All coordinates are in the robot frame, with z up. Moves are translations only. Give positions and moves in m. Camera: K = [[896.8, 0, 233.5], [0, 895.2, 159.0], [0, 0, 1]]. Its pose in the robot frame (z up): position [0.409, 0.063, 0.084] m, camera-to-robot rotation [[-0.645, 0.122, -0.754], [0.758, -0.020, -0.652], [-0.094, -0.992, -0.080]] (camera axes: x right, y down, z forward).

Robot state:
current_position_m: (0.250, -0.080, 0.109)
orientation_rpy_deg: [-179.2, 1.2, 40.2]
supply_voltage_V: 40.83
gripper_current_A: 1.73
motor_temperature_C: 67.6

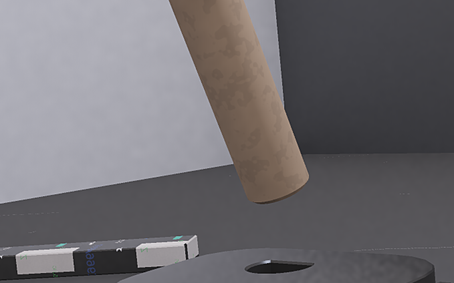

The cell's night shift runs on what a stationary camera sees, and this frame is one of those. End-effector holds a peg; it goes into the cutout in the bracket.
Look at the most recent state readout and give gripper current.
1.73 A
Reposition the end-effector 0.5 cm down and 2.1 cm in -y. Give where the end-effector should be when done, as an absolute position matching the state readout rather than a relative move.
(0.250, -0.101, 0.104)
